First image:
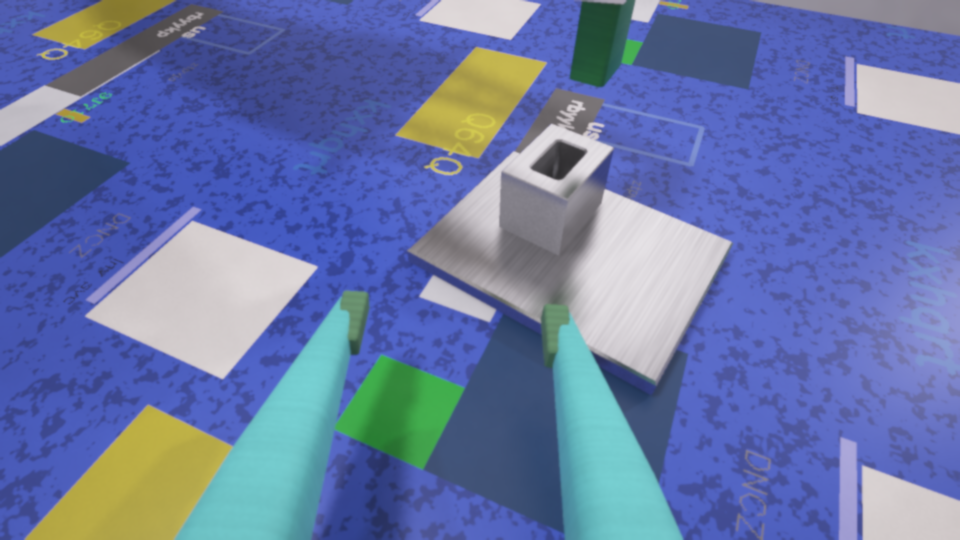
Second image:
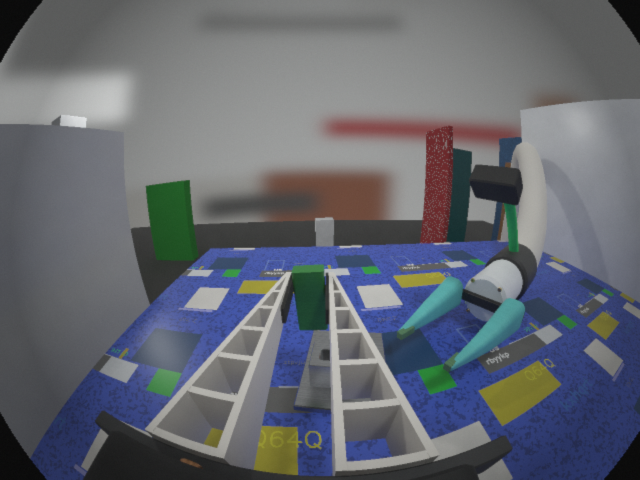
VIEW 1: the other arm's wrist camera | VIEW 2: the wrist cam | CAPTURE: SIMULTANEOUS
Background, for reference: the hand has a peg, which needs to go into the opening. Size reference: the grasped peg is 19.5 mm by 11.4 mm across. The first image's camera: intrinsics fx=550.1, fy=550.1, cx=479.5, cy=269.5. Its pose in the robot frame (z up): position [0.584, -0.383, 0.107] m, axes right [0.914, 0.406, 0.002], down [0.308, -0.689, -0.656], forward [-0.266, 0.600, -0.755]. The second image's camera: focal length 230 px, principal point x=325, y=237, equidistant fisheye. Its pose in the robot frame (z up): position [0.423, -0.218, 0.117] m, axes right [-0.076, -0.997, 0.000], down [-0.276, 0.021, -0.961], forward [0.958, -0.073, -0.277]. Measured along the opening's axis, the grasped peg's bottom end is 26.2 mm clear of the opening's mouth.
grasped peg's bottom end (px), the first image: x=595, y=71
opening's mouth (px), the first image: x=558, y=158
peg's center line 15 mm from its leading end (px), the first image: x=605, y=23
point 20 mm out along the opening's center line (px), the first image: x=565, y=107
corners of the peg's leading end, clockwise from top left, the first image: x=589, y=54, x=622, y=63, x=602, y=88, x=567, y=78
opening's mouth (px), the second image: x=333, y=354
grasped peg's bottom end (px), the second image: x=313, y=325
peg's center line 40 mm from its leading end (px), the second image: x=308, y=273
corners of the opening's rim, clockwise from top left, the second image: x=321, y=348, x=347, y=350, x=346, y=361, x=319, y=359
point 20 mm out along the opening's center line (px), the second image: x=334, y=335
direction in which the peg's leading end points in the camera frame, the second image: [0.06, 0.96, 0.27]
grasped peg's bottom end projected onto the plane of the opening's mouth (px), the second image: x=314, y=351
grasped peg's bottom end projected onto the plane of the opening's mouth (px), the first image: x=583, y=139
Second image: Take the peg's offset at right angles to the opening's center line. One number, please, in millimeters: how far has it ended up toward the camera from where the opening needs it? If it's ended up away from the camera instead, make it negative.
-3.6 mm
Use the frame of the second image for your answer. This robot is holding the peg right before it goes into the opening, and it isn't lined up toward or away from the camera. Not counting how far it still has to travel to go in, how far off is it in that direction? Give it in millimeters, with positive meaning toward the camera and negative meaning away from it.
-3.6 mm
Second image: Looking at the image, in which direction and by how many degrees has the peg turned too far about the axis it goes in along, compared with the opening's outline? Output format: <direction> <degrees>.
counterclockwise 7
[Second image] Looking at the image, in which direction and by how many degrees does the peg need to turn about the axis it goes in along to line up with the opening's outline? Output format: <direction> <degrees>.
clockwise 7
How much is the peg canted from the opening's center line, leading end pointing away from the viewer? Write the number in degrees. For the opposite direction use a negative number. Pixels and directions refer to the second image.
0
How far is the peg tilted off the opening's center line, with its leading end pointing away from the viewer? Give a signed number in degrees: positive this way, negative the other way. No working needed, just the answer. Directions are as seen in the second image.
0
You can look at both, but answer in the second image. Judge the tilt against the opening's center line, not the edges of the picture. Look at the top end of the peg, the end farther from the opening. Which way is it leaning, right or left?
Left
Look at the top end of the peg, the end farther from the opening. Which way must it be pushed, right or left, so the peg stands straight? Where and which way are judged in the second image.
Right
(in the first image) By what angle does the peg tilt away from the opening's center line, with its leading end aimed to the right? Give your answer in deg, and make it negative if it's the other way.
-1
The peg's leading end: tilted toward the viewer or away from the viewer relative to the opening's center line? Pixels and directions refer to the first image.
toward
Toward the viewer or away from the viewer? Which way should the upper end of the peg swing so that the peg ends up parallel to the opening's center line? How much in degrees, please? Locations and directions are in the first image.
toward, 3°
